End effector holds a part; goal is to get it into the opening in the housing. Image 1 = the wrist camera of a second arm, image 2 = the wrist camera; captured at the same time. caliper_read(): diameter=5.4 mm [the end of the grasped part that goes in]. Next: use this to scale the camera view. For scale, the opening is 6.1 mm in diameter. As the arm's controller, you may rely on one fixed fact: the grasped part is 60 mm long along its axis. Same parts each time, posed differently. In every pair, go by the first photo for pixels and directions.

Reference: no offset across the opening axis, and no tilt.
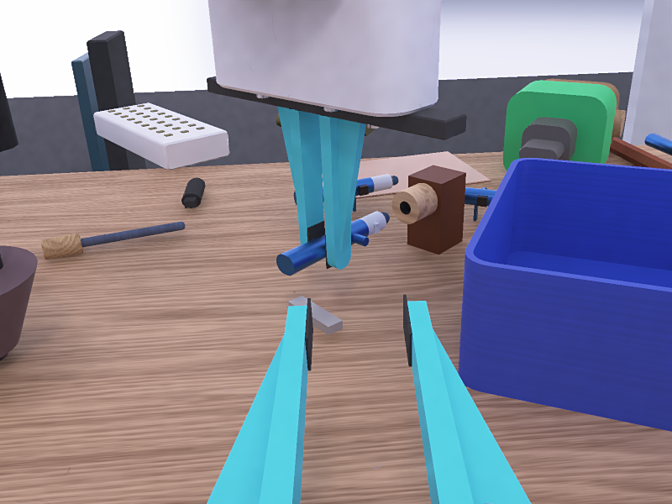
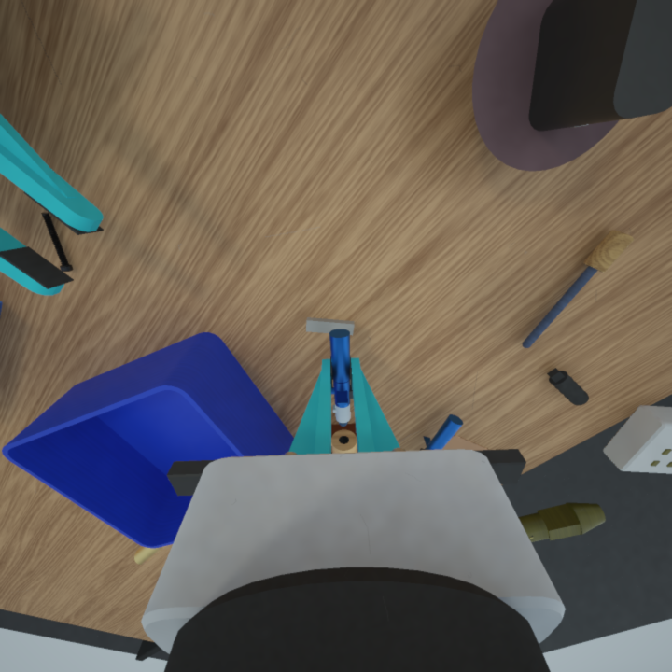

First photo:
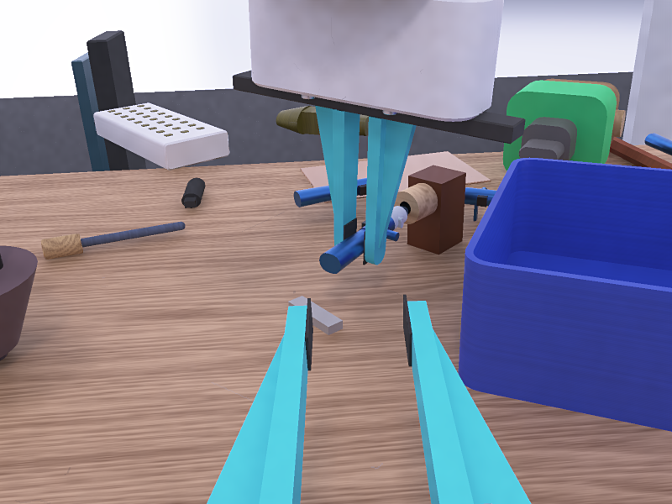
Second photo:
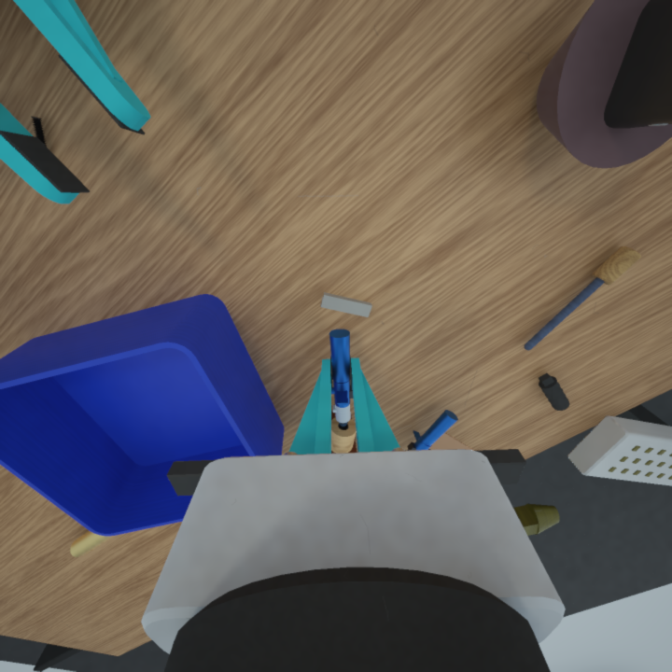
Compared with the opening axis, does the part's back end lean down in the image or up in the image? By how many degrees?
6 deg down
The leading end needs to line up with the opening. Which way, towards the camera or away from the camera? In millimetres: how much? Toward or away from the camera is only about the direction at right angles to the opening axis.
1 mm towards
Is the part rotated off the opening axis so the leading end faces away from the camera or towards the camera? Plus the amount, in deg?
8 deg away
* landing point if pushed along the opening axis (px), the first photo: (405, 210)

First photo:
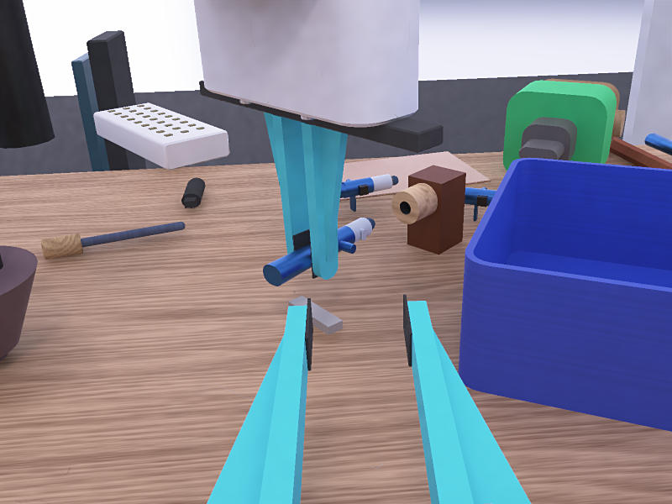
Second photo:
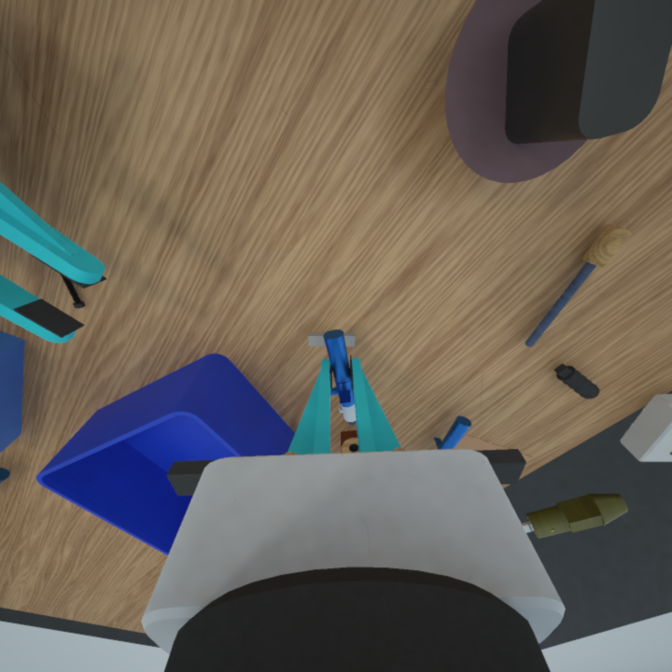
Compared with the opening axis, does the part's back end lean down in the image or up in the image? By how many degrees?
2 deg down
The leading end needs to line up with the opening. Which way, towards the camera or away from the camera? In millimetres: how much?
1 mm towards
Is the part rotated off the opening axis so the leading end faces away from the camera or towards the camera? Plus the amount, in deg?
2 deg away
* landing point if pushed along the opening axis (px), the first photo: (402, 208)

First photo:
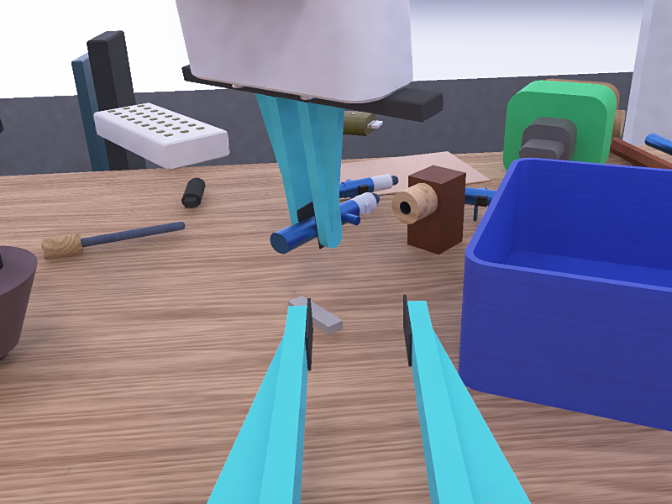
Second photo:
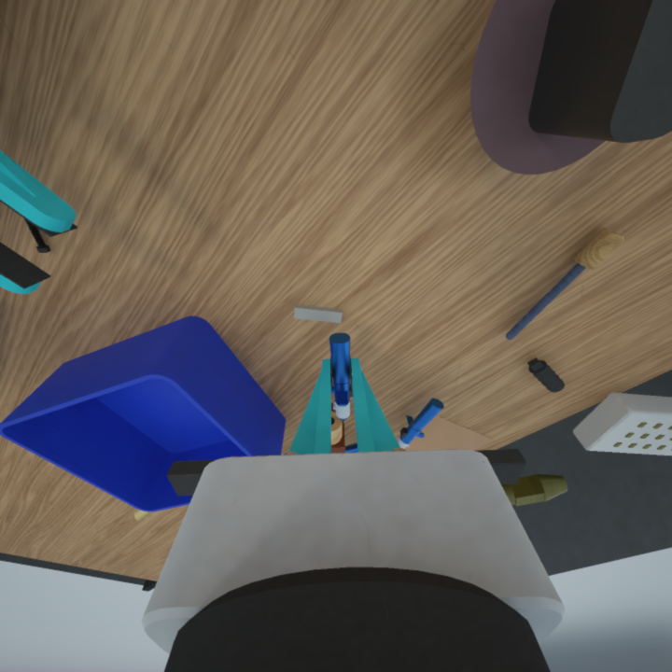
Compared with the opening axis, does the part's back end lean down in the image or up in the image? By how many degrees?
1 deg down
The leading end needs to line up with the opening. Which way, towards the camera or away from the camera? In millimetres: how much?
4 mm towards
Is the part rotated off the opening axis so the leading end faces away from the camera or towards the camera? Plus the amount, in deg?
2 deg away
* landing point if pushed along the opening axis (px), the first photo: (391, 191)
